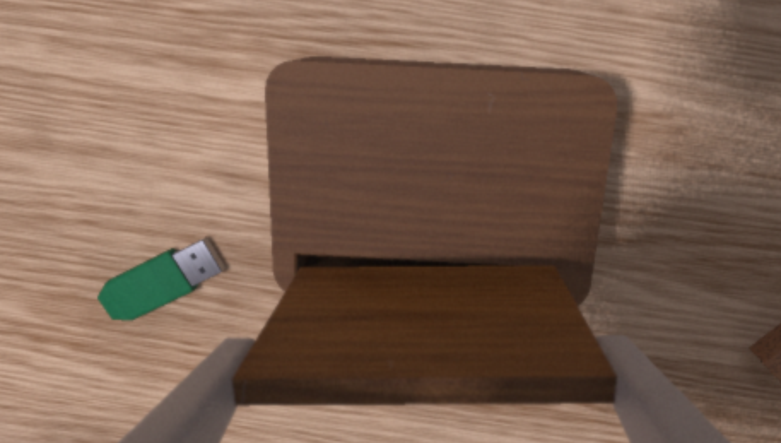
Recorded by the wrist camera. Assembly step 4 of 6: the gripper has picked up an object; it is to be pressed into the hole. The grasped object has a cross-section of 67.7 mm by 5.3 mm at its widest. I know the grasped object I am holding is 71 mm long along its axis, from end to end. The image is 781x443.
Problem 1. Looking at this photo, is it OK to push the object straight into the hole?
No. Turn the object 3° clockwise, as seen from its rear end. Shift the object 0.29 cm to the left and 0.35 cm away from the viewer. Then slide it straight in.
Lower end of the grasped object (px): [427, 276]
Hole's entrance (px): [416, 272]
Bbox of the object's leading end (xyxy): [300, 265, 554, 286]
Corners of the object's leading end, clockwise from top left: [300, 267], [554, 265], [553, 284], [301, 286]
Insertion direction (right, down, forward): [0.03, -0.41, 0.91]
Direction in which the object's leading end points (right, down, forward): [0.01, -0.39, 0.92]
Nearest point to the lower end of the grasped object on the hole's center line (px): [414, 287]
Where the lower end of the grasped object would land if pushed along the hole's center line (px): [428, 261]
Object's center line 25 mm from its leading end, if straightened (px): [424, 309]
